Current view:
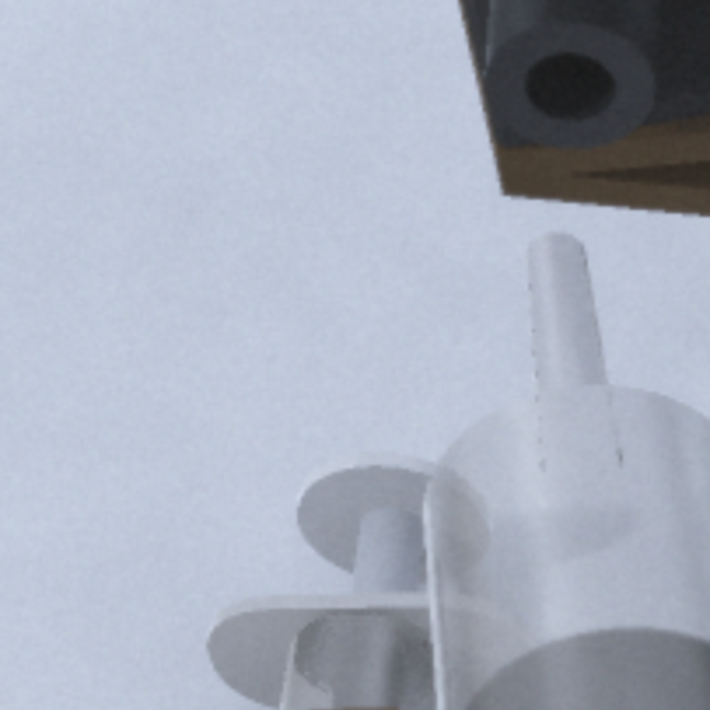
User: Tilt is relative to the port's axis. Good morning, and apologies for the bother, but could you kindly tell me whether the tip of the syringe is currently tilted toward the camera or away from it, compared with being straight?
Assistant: Away
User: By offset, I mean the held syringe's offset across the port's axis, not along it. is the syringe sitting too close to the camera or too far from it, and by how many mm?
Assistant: too far from the camera, 1 mm
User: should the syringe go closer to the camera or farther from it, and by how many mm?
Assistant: closer to the camera, 1 mm
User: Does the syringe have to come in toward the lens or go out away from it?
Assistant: in
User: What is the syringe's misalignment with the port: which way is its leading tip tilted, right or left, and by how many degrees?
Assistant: Left, 6 degrees
